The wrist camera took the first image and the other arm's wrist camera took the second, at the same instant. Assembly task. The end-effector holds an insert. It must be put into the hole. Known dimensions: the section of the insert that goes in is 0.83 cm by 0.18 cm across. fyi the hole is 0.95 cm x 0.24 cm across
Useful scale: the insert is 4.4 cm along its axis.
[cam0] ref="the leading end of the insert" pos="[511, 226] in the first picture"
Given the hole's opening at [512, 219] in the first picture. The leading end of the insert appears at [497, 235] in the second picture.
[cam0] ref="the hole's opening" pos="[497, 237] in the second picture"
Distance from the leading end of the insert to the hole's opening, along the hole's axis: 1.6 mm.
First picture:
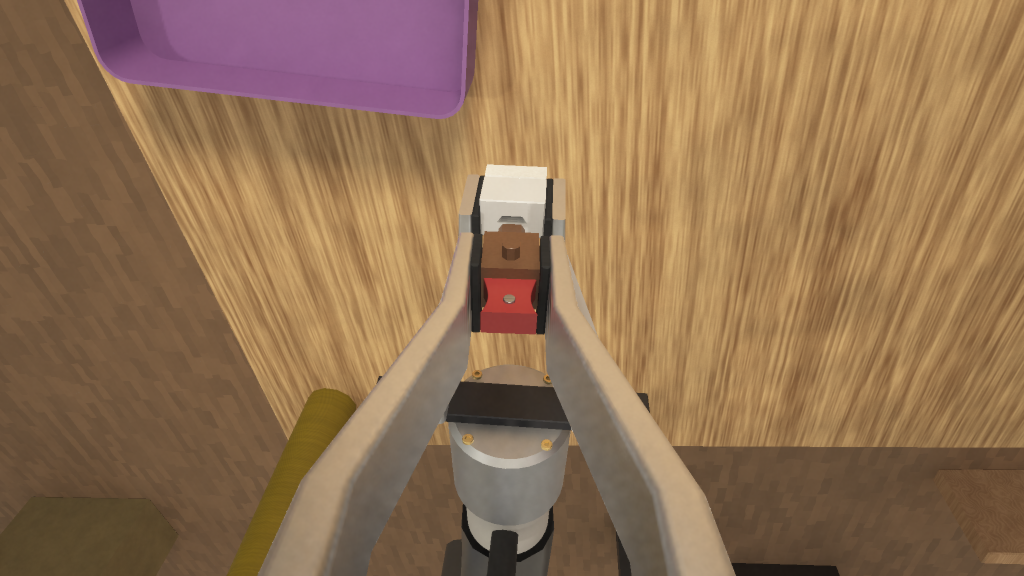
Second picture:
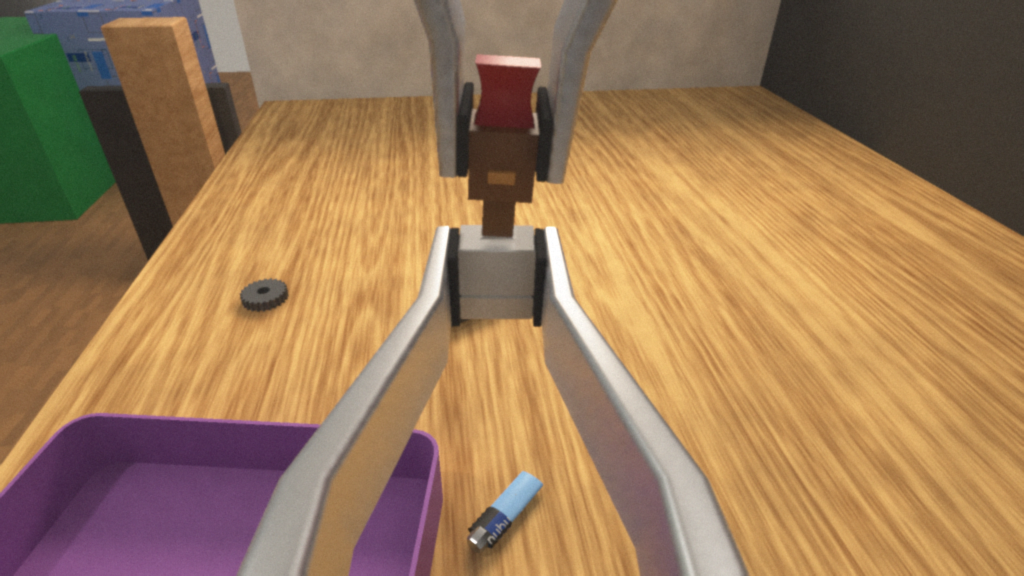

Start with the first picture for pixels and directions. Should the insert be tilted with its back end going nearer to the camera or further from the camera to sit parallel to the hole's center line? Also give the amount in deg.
1 degree further

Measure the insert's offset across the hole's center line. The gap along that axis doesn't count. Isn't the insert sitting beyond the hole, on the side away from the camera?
Yes

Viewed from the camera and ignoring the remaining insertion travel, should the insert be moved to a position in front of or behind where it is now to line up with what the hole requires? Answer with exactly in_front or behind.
in_front
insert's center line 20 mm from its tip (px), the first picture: [510, 265]
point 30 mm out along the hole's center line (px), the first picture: [504, 279]
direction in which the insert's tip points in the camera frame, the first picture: [0.03, -0.63, 0.78]
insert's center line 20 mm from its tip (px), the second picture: [501, 164]
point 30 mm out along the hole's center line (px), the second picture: [497, 128]
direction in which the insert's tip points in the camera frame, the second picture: [-0.06, 0.80, 0.59]
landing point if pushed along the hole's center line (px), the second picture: [497, 240]
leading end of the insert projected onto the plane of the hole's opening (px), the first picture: [512, 223]
